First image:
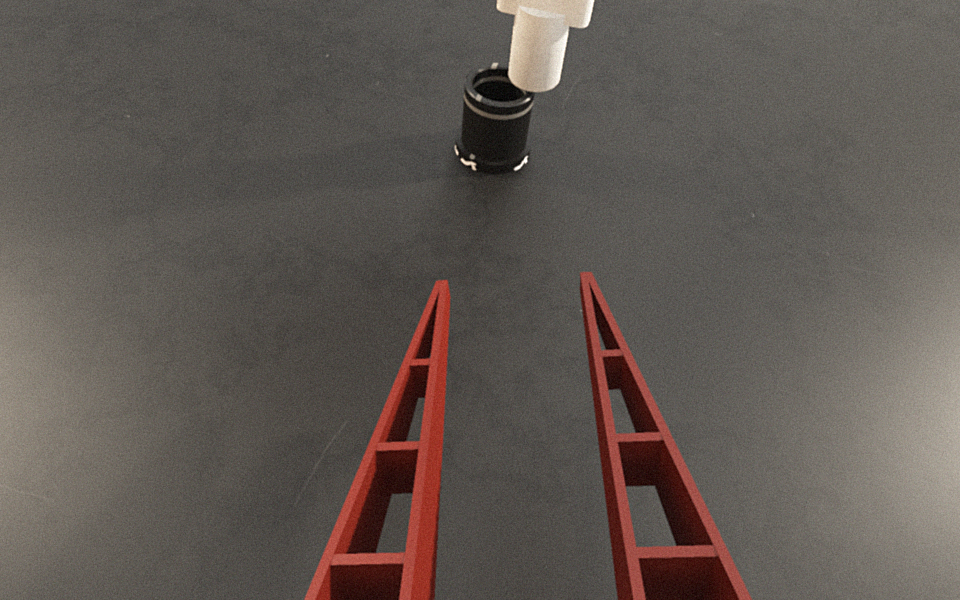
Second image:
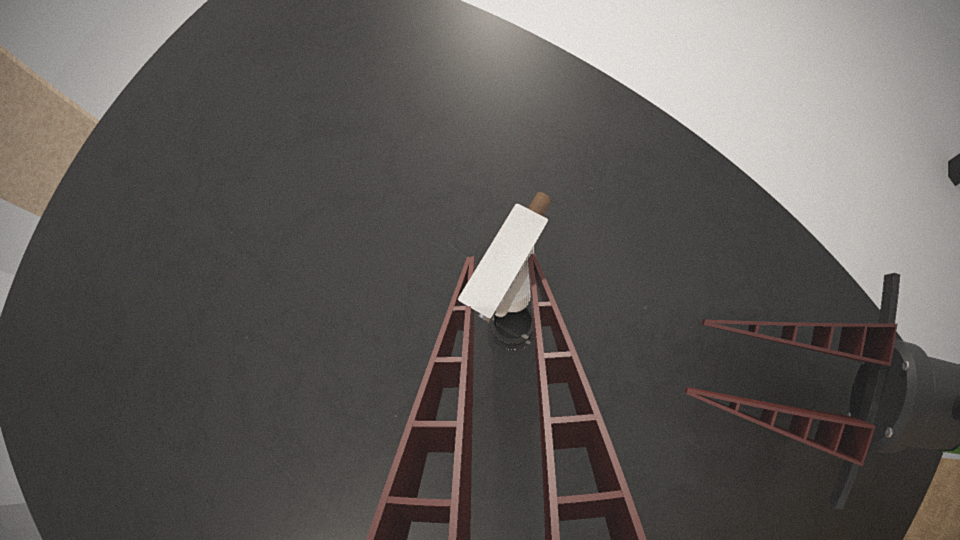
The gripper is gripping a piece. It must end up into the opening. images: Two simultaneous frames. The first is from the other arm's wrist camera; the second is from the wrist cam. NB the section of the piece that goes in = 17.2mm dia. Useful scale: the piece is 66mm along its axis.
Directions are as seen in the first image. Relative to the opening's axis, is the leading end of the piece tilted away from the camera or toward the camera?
toward
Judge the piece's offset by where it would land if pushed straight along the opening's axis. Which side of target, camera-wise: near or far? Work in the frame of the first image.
Far.
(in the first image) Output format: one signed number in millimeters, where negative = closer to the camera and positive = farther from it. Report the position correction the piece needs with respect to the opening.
-3.8
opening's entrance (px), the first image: (500, 83)
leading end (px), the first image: (533, 77)
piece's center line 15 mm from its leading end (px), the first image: (539, 35)
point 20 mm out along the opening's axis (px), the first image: (506, 27)
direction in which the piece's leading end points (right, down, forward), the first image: [-0.06, 0.61, 0.79]
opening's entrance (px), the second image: (512, 318)
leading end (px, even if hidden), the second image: (513, 294)
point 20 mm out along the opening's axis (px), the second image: (512, 312)
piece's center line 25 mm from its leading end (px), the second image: (510, 284)
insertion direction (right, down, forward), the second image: [0.09, 0.24, 0.97]
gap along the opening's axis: 1.4 mm
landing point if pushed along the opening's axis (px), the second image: (513, 295)
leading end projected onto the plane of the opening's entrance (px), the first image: (533, 81)
